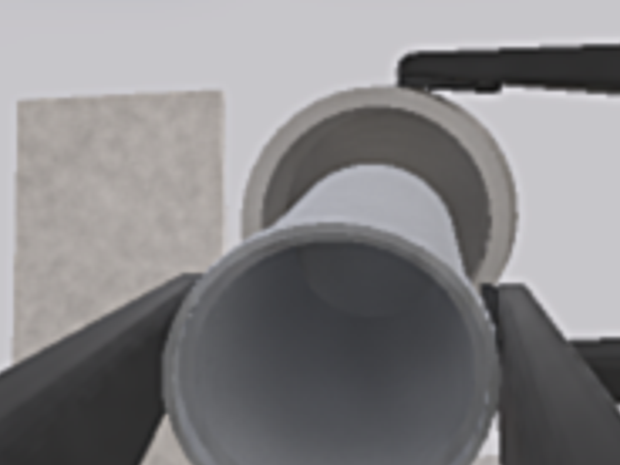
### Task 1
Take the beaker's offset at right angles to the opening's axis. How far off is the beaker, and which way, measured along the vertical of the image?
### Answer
3.1 mm toward the bottom
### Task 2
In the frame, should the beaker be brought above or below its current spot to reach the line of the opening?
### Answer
Above
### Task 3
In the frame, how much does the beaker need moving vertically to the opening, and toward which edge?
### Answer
3.1 mm, toward the top edge
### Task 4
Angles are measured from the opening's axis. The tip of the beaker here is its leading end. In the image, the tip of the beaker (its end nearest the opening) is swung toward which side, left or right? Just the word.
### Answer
left
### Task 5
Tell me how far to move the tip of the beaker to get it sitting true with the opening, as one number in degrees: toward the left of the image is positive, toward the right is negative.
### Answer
-2.0°
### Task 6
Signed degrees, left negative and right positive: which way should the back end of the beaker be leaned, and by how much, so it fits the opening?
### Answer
-2.0°
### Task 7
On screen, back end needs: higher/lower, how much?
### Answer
Higher, 13.7°
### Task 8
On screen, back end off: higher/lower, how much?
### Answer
Lower, 13.7°
